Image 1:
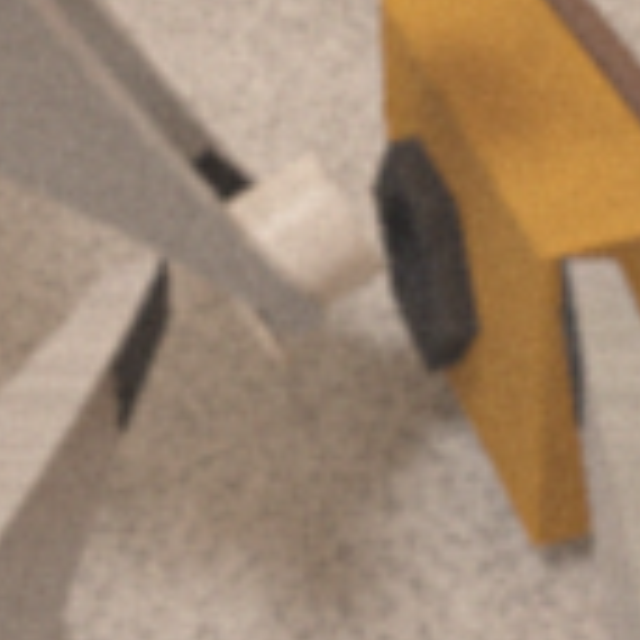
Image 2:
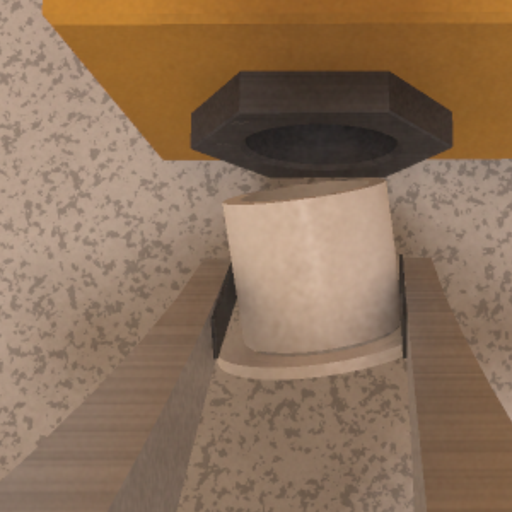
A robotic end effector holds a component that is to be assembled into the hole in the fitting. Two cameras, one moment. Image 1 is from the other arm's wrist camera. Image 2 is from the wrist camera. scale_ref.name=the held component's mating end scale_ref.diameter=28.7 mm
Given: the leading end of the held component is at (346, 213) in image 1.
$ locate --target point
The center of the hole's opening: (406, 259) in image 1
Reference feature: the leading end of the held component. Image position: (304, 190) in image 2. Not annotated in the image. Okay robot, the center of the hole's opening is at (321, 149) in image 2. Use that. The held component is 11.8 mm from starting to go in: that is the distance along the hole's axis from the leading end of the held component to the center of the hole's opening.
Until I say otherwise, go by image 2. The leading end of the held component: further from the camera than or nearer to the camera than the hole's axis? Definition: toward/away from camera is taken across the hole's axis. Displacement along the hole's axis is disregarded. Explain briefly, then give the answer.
Image 2: leading end at (304, 190), hole at (321, 149)
Image 1: leading end at (346, 213), hole at (406, 259)
Let g be the gap along the axis, d the offset away from image 2's camera, and s the offset to the right in image 2
s ≈ -3.0 mm
In image 2 it looks 7.2 mm out along the axis: 0.96 g + 0.28 d = 7.2
In image 1 it looks -12.1 mm across the axis (down is positive): 0.69 d + 0.72 s = -12.1
Solving: g = 11.7 mm, d = -14.4 mm
Answer: Nearer

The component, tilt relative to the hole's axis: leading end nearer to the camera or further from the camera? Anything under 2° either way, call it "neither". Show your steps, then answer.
If it were straight, the component would be seen about 76° from end-on
It's seen about 95° from end-on
Its rear end leans 95 - 76 = 19° further from the camera, so its leading end points nearer to the camera
Answer: Nearer

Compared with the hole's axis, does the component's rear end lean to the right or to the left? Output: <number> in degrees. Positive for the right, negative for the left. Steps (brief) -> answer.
Leading end at (304, 190)
20 mm back along its center line: (320, 301)
If it were straight, that would be at (303, 304)
The difference has a component of 17.0 px to the right
At about 5.76 px/mm, that's 17.0 / 5.76 = 3.0 mm
Its rear end leans asin(3.0 / 20) = 9° that way, so its leading end points to the left
Answer: 9
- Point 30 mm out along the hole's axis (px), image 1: (267, 292)
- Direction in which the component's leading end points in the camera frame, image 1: [0.83, -0.54, 0.12]
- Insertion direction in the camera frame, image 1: [0.94, -0.22, 0.27]
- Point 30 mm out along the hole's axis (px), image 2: (320, 304)
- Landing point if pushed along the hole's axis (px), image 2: (305, 125)
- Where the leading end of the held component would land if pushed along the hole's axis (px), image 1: (401, 200)

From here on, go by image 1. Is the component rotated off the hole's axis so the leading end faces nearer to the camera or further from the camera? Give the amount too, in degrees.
Nearer, 8°

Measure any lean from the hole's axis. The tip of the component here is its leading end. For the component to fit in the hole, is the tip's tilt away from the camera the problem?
No
